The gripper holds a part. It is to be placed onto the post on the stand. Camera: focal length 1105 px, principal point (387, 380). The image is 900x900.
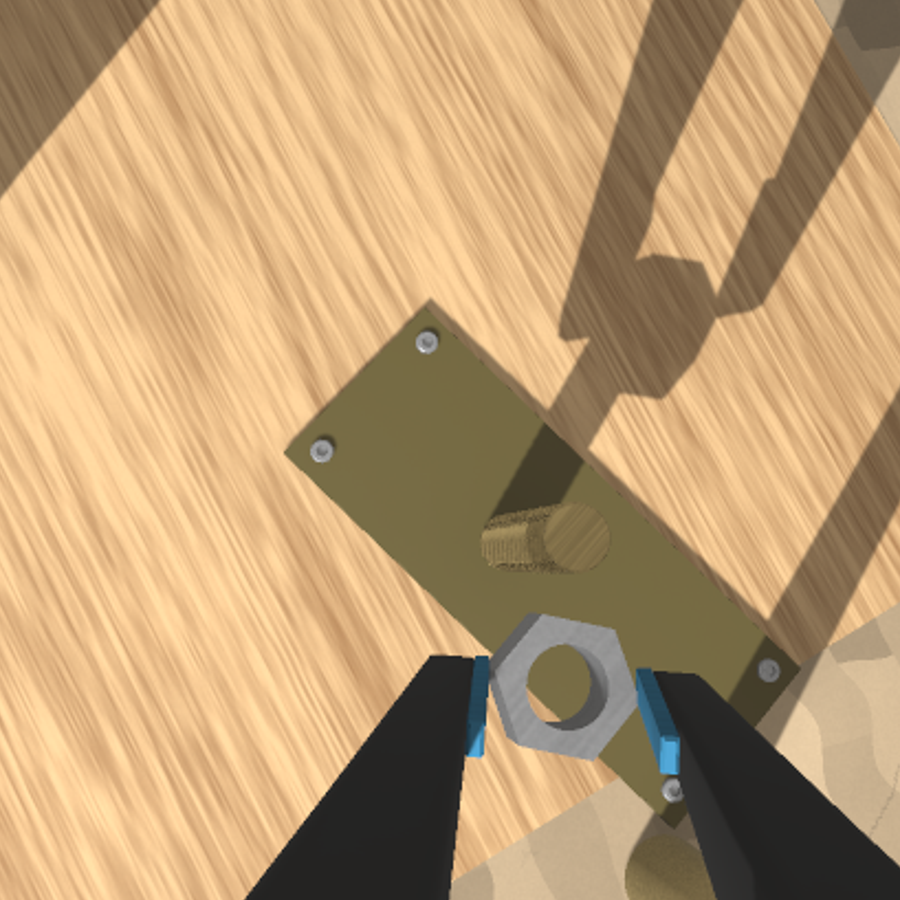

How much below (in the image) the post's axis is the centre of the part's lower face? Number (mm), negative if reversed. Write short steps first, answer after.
Leading end at (551, 681), post at (578, 537)
Gap along the axis ≈ 5.5 mm
Pushed straight on, it lands at (542, 677)
Its miss has a component of 143.8 px toward the bottom of the picture
Scale that way ≈ 6.22 px/mm
Offset = 143.8 / 6.22 = 23.1 mm
=> +23.1
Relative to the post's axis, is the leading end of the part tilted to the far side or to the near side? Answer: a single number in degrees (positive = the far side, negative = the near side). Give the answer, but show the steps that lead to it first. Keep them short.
Leading end at (551, 681)
10 mm back along its center line: (567, 686)
If it were straight, that would be at (571, 687)
The difference has a component of 3.8 px to the near side
At about 6.56 px/mm, that's 3.8 / 6.56 = 0.6 mm
Its tail end leans asin(0.6 / 10) = 3° that way, so its leading end points to the far side
=> +3
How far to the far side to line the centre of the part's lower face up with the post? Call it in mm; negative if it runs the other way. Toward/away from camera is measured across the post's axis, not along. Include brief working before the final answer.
Leading end at (551, 681), post at (578, 537)
Gap along the axis ≈ 5.5 mm
Pushed straight on, it lands at (542, 677)
Its miss has a component of 23.4 px to the near side
Scale that way ≈ 5.94 px/mm
Offset = 23.4 / 5.94 = 3.9 mm
=> +3.9
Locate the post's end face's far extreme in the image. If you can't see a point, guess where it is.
(611, 541)
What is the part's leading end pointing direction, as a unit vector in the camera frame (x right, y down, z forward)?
[-0.08, 0.18, 0.98]
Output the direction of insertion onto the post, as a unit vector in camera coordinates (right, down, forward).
[-0.14, 0.16, 0.98]
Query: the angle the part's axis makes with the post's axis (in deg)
3
